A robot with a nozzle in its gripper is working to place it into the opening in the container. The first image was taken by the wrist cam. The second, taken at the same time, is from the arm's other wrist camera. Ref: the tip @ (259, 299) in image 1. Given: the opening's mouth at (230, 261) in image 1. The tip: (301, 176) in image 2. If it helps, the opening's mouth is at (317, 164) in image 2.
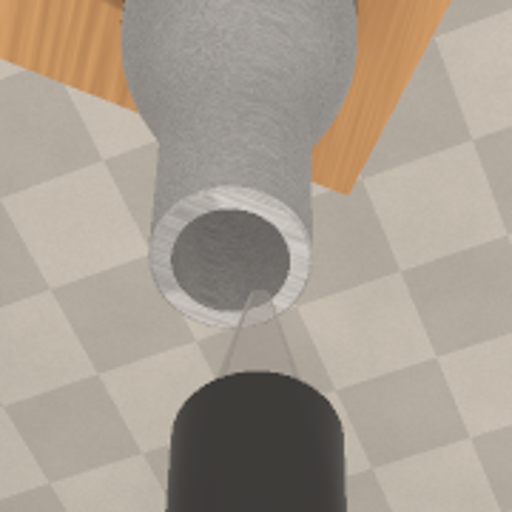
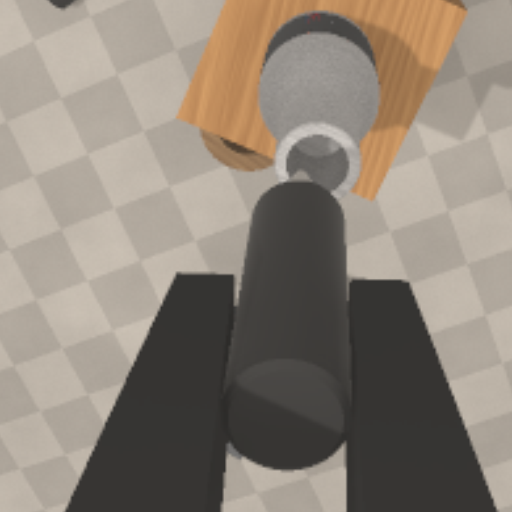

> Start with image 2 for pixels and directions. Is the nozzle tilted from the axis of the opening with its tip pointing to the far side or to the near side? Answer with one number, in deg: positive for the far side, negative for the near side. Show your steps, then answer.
If it were straight, the nozzle would be seen about 20° from end-on
It's seen about 20° from end-on
Its tail end leans 20 - 20 = 0°
=> 0
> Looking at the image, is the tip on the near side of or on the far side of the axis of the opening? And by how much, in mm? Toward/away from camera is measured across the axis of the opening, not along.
0.0 mm
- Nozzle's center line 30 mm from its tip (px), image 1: (256, 492)
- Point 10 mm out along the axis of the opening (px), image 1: (228, 317)
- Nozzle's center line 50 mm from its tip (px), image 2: (293, 299)
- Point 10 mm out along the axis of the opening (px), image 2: (317, 183)
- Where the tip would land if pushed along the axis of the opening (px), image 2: (301, 164)
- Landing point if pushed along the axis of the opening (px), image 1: (260, 262)
